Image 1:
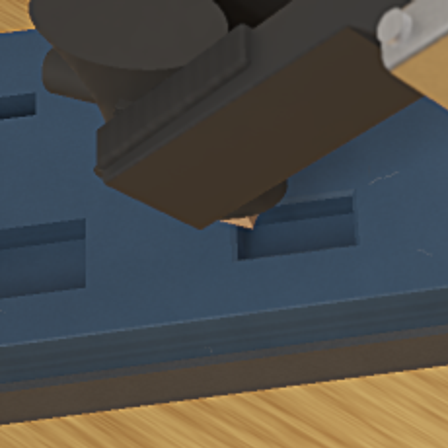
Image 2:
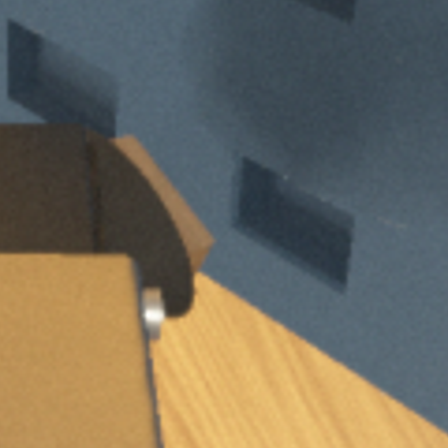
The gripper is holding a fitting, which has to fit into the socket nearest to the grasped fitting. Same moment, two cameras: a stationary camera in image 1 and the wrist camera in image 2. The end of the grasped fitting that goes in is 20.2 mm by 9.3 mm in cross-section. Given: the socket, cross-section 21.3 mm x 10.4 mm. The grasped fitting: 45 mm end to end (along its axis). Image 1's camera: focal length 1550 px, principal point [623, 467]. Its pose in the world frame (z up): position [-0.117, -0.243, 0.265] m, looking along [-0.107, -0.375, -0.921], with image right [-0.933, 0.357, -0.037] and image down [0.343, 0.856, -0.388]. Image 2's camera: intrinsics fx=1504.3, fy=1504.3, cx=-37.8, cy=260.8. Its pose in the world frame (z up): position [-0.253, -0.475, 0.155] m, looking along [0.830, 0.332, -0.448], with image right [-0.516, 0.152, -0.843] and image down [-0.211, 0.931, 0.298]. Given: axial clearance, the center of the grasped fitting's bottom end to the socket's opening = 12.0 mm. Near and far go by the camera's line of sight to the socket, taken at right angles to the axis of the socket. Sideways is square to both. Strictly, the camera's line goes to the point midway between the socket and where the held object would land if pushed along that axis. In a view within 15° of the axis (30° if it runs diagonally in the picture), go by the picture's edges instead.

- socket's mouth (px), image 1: [294, 225]
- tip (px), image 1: [211, 195]
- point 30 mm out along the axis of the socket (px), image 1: [251, 126]
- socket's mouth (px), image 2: [288, 221]
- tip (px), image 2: [163, 209]
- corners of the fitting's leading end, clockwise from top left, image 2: [135, 137], [215, 240], [191, 281], [115, 179]
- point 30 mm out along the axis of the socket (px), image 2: [110, 289]
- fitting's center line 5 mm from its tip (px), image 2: [134, 218]
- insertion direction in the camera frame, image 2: [0.84, -0.30, 0.45]
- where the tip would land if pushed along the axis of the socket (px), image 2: [230, 184]
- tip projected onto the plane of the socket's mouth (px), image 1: [229, 231]
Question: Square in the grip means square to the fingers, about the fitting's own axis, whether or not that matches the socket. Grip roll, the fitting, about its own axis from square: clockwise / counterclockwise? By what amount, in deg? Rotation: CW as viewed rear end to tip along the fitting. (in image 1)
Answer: clockwise, 25 deg
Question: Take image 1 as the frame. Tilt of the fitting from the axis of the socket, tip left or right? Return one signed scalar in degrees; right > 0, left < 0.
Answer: -1
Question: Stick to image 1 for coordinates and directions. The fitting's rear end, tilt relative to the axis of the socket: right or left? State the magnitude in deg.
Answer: right, 1 deg
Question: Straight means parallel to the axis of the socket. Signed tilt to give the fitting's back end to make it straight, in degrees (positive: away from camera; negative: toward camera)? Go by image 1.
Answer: -2°
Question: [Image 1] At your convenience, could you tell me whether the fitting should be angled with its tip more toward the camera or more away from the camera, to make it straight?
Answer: Away
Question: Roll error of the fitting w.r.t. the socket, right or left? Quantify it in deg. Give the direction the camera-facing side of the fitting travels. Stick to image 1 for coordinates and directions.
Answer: left, 25 deg
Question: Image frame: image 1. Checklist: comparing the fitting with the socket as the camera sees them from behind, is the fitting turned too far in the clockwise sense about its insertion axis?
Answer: Yes
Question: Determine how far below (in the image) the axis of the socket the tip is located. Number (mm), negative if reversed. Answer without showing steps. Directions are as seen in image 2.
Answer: -7
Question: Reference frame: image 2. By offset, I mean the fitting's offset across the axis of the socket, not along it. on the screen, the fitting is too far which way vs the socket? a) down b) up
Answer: b
